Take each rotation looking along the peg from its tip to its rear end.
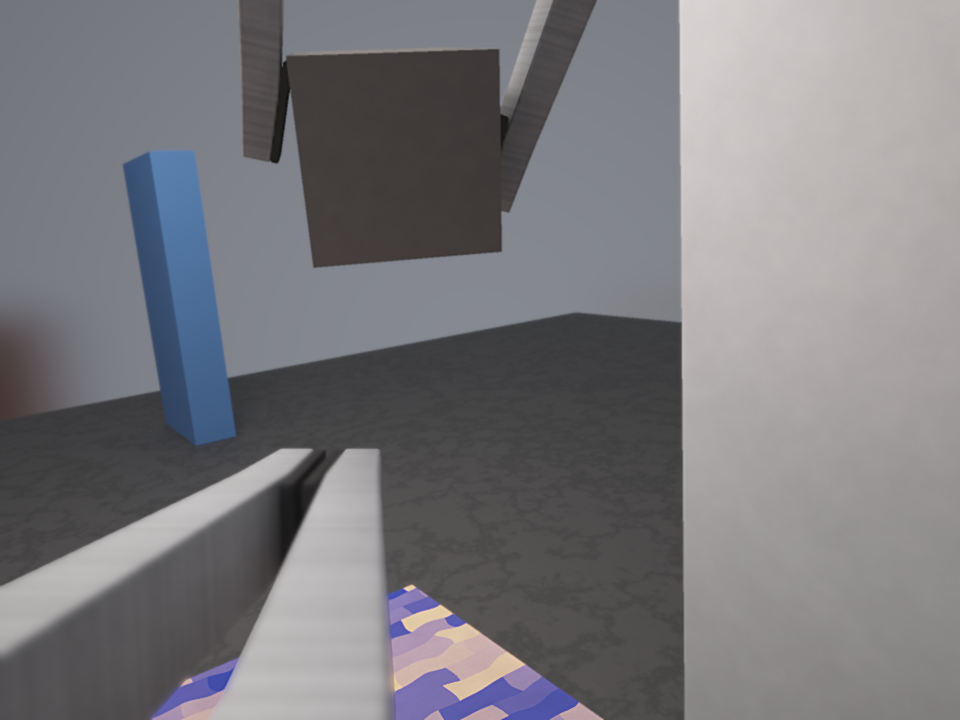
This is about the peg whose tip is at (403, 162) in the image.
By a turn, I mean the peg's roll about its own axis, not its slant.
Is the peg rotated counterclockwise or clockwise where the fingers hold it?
counterclockwise
